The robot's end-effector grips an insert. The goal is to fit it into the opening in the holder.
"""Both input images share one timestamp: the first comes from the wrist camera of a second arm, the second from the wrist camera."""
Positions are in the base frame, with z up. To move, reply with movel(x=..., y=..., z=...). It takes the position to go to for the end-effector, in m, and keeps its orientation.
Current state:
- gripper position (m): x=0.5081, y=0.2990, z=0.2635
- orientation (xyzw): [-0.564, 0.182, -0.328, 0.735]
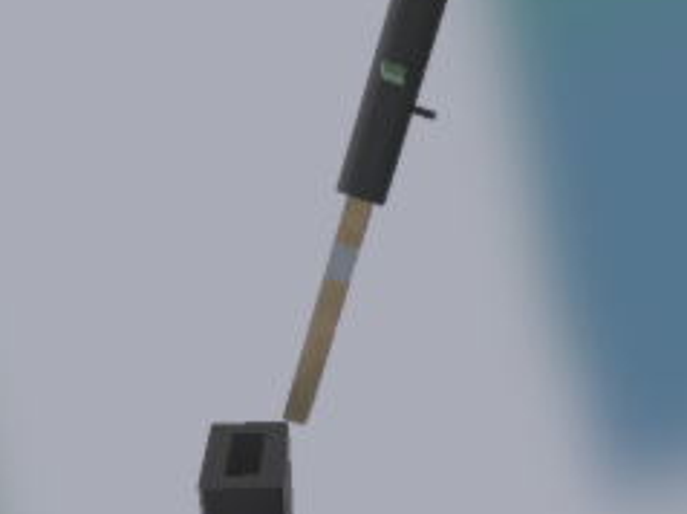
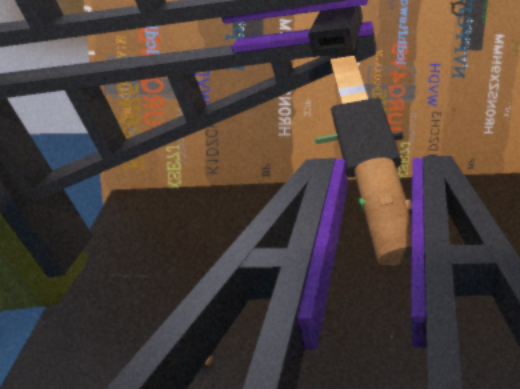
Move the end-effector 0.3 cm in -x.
movel(x=0.5051, y=0.2990, z=0.2635)
